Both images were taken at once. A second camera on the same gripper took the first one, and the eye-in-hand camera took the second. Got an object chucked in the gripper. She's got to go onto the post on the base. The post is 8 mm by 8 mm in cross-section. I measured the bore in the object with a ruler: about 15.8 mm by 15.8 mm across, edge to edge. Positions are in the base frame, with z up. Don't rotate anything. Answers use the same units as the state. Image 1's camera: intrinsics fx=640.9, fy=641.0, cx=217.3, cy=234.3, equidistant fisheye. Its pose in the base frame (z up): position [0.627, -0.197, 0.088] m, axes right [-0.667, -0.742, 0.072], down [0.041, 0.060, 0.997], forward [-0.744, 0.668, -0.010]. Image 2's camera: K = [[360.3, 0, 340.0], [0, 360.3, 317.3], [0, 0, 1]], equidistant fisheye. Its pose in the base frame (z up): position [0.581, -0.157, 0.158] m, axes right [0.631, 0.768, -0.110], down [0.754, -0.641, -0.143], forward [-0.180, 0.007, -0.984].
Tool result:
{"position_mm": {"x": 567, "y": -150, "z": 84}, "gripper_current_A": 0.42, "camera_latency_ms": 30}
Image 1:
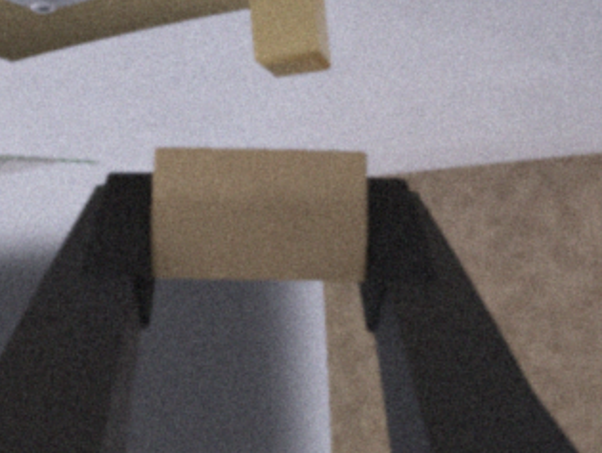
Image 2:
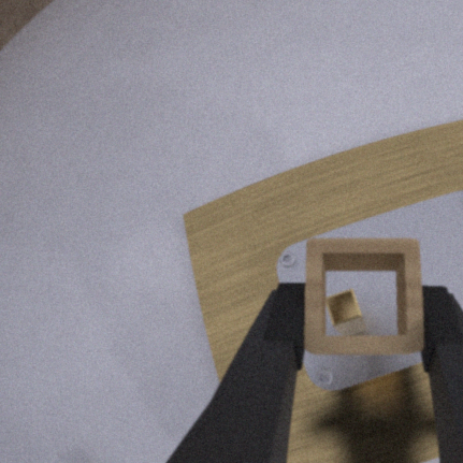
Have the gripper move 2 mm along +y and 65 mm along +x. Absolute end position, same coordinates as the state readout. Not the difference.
{"x": 632, "y": -148, "z": 84}
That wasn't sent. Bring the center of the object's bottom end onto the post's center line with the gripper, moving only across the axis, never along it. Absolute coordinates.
{"x": 562, "y": -153, "z": 84}
